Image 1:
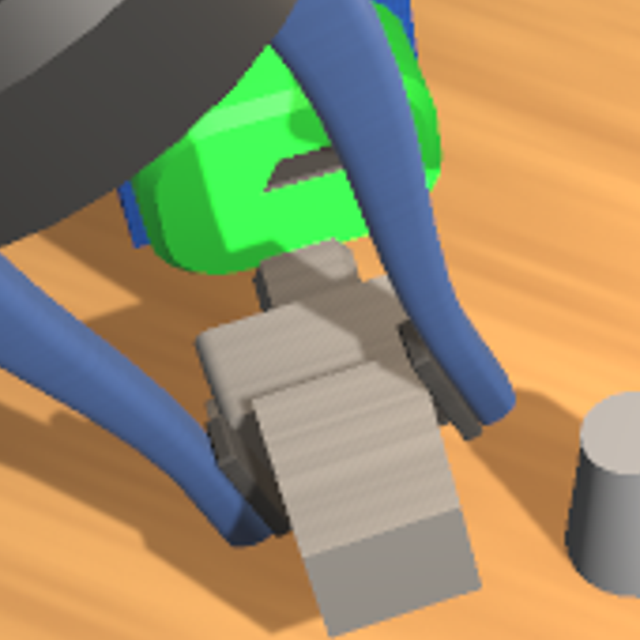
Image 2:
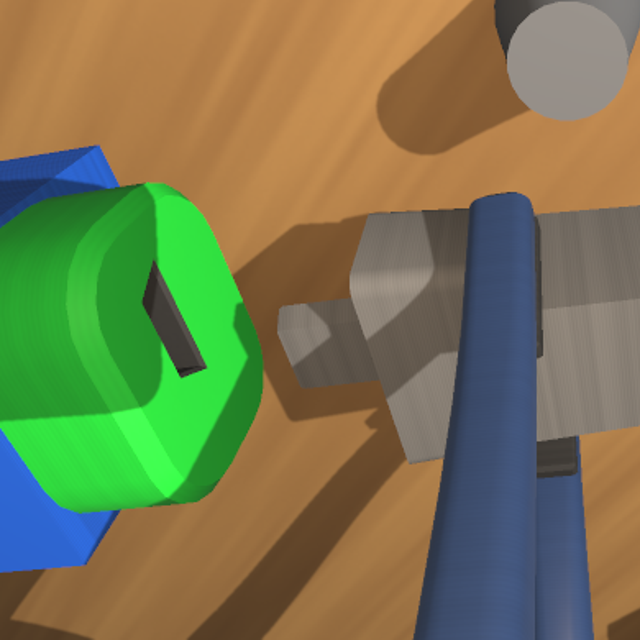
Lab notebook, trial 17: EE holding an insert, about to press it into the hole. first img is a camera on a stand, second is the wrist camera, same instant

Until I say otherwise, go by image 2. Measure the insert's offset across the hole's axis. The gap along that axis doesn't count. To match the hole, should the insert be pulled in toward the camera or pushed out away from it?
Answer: Pulled in

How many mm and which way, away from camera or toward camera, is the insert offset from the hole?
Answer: 4.7 mm away from the camera.

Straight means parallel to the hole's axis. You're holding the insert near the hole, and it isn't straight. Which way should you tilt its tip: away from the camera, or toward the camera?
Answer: away

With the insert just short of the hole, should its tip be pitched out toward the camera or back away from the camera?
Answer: Back away from the camera

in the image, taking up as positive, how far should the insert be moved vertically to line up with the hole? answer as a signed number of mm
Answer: +4.8 mm

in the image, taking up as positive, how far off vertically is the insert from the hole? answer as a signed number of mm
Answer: -4.8 mm
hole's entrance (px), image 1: (323, 161)
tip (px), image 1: (299, 255)
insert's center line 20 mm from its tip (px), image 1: (337, 383)
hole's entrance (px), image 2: (172, 328)
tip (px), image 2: (291, 353)
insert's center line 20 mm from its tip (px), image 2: (451, 334)
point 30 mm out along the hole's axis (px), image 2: (413, 297)
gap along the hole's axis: 12.5 mm
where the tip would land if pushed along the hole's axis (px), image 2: (197, 364)
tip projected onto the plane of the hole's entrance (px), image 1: (273, 182)

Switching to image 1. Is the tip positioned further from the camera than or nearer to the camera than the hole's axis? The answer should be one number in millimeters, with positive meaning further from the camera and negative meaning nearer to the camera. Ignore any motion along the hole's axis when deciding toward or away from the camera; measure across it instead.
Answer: 0.5

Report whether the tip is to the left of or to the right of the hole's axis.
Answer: left
